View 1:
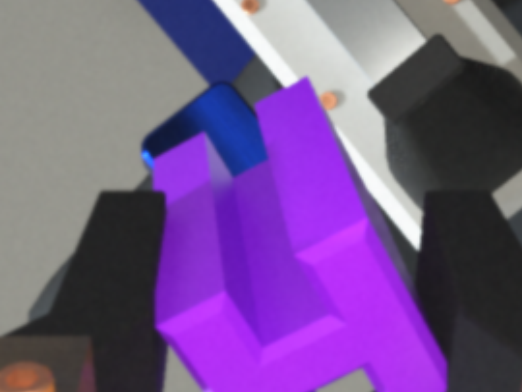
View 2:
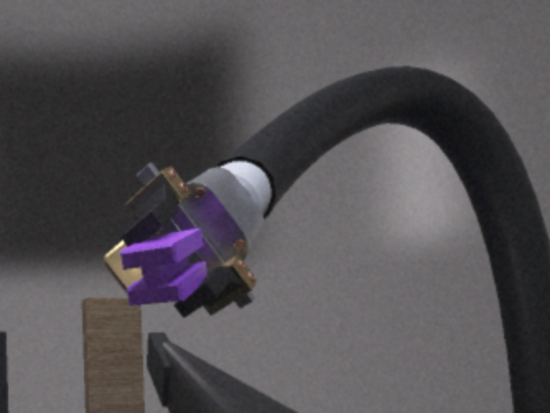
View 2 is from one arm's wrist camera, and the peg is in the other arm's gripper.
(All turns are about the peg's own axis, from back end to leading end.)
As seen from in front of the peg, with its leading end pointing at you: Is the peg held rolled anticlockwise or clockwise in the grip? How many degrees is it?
28° clockwise
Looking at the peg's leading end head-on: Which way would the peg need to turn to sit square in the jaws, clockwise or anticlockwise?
Anticlockwise
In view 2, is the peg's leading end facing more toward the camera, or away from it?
Toward
